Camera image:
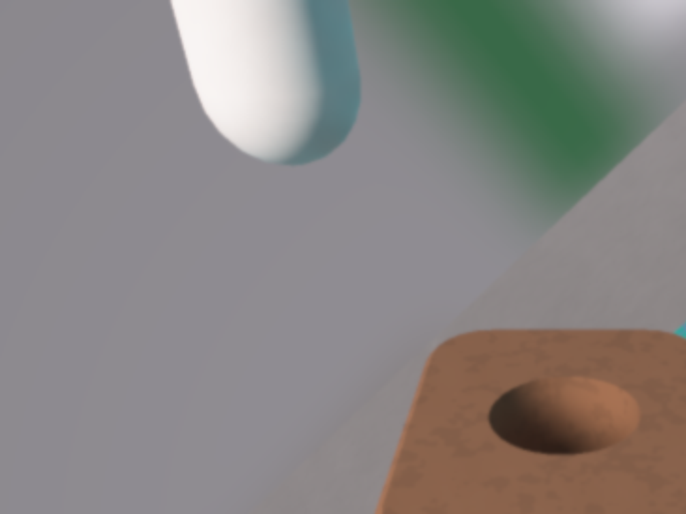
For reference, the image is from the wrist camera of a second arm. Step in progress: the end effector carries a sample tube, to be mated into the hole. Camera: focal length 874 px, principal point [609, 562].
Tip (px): [296, 161]
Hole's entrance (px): [564, 413]
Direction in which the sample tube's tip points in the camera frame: [0.00, 0.77, 0.64]
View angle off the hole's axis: 60°
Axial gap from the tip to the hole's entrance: 25.4 mm
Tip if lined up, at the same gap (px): [555, 153]
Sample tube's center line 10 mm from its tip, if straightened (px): [266, 21]
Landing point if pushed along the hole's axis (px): [354, 425]
